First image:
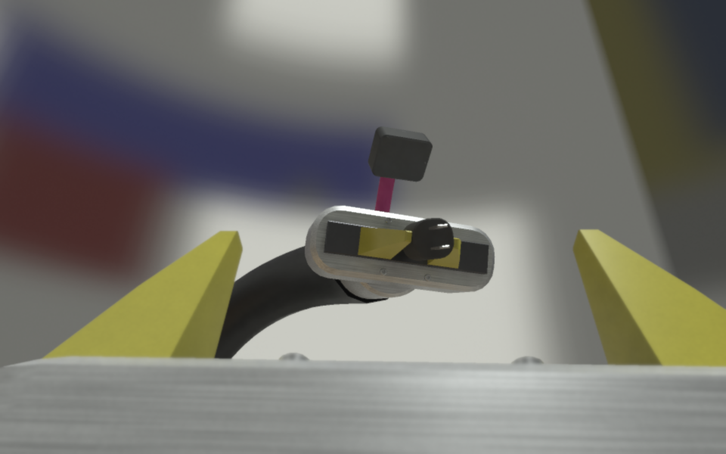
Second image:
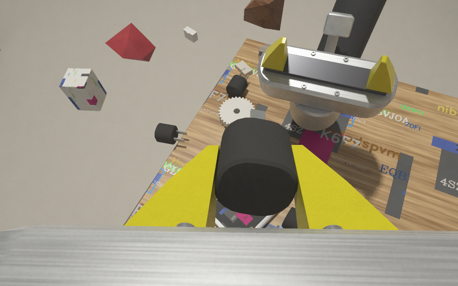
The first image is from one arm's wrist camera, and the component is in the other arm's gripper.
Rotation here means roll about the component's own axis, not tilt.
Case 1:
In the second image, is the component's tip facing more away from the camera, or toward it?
Away
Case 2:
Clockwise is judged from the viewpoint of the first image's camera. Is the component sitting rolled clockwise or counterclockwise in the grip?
Counterclockwise
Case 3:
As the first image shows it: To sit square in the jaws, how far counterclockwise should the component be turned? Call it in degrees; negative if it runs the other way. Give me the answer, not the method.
-13
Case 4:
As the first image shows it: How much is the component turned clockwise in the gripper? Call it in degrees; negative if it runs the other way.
-13
